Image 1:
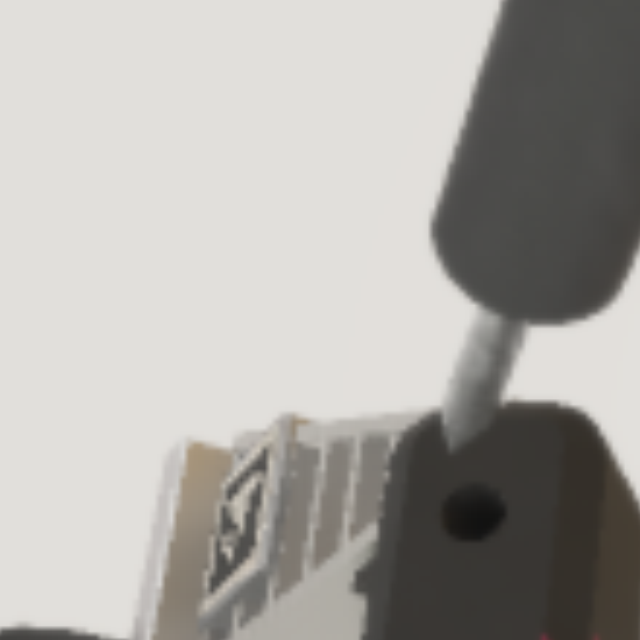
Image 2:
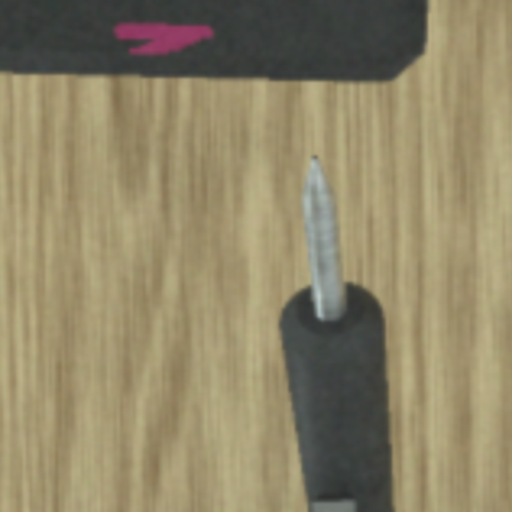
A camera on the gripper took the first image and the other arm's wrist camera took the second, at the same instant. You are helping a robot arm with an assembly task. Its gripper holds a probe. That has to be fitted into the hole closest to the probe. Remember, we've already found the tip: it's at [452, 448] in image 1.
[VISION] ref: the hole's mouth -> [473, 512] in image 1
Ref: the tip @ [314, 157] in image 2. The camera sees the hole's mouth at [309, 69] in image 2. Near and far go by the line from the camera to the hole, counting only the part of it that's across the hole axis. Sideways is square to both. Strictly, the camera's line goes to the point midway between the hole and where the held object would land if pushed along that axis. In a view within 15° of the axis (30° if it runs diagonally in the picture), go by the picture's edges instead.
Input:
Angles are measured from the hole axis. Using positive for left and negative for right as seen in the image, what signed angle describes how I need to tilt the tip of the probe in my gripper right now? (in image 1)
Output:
-25°

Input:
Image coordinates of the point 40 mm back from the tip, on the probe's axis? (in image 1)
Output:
[602, 64]

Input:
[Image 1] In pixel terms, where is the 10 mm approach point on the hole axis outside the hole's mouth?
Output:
[427, 447]

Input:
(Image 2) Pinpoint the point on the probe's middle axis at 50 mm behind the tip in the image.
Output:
[345, 455]

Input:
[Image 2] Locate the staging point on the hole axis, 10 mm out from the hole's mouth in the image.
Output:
[306, 178]

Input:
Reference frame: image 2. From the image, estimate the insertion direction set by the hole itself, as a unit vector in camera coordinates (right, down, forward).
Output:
[0.03, -0.95, -0.32]

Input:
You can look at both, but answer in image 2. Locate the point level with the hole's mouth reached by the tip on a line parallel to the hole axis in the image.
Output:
[316, 67]

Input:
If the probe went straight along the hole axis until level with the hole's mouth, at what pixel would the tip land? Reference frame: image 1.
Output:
[489, 503]
